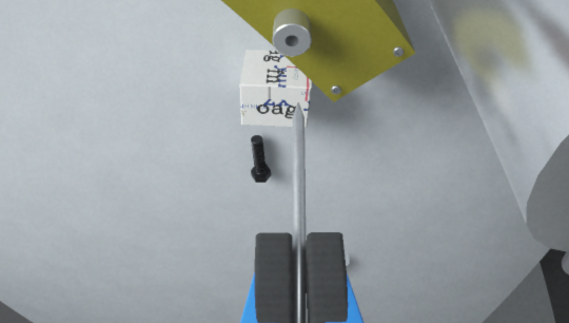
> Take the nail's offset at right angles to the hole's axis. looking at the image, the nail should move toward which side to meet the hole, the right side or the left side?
the left side
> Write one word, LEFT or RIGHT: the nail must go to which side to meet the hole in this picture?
LEFT
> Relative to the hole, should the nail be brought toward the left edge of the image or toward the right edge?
It should be brought toward the left edge.
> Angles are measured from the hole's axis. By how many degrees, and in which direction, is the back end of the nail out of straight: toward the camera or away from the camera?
16°, away from the camera
